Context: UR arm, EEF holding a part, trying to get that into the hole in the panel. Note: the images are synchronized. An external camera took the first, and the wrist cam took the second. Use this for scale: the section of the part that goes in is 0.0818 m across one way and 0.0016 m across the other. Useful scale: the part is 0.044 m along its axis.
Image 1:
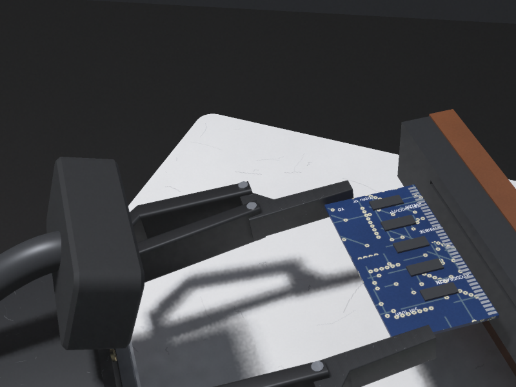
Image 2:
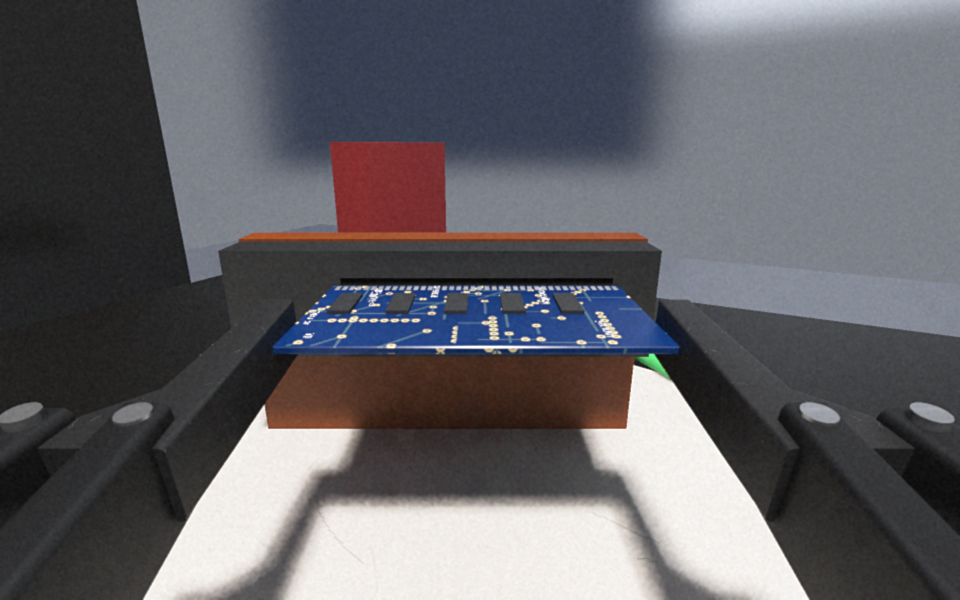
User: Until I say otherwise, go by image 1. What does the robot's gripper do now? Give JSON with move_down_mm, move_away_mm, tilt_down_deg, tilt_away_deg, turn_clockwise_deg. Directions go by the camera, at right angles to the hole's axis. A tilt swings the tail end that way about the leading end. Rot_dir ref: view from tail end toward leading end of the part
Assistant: {"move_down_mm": 0.2, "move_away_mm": 0.0, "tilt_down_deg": 0, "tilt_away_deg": 0, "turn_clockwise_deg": 0}
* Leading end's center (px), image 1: (453, 245)
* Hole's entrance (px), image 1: (470, 241)
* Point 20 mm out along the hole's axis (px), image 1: (426, 252)
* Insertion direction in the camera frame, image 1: [0.96, -0.21, 0.17]
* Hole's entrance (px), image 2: (476, 281)
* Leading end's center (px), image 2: (476, 288)
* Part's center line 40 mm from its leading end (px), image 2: (476, 343)
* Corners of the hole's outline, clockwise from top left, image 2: (343, 277), (609, 277), (608, 285), (344, 285)
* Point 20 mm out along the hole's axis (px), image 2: (476, 302)
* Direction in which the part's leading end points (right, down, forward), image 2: [0.00, -0.32, 0.95]
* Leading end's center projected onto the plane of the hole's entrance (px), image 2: (476, 281)
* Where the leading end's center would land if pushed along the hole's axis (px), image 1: (470, 241)
